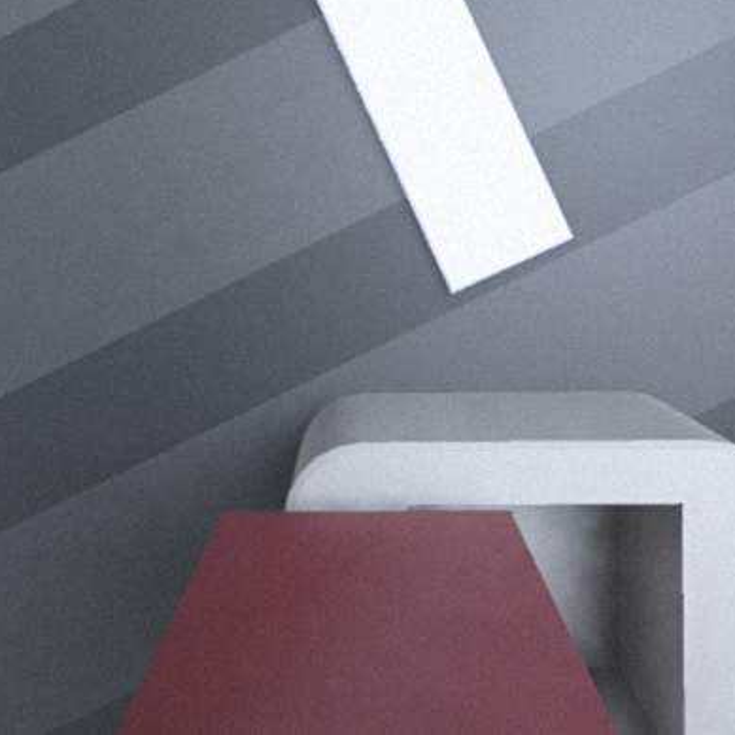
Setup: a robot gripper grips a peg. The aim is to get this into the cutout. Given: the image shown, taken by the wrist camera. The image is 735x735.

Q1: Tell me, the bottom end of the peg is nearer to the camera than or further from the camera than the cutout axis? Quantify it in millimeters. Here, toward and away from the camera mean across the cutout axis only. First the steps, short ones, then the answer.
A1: Leading end at (367, 646), cutout at (546, 641)
Gap along the axis ≈ 2.8 mm
Pushed straight in, it lands at (367, 631)
Its miss has a component of 50.9 px nearer to the camera
Scale that way ≈ 11.12 px/mm
Offset = 50.9 / 11.12 = 4.6 mm
So: nearer, 4.6 mm

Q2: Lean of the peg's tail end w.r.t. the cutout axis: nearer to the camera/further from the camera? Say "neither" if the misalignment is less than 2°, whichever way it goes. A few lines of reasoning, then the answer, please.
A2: Leading end at (367, 646)
10 mm back along its center line: (367, 718)
If it were straight, that would be at (369, 716)
The difference has a component of 2.1 px further from the camera
At about 13.46 px/mm, that's 2.1 / 13.46 = 0.2 mm
Its tail end leans asin(0.2 / 10) = 1° that way, so its leading end points nearer to the camera
So: neither

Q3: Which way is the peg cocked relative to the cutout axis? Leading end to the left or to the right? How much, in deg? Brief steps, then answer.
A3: Leading end at (367, 646)
10 mm back along its center line: (367, 718)
If it were straight, that would be at (369, 716)
The difference has a component of 1.7 px to the left
At about 13.43 px/mm, that's 1.7 / 13.43 = 0.1 mm
Its tail end leans asin(0.1 / 10) = 1° that way, so its leading end points to the right
So: right, 1°

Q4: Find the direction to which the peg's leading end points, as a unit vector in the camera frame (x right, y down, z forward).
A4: [0.01, -0.02, 1.00]

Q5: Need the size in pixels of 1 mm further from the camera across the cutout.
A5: 11.1
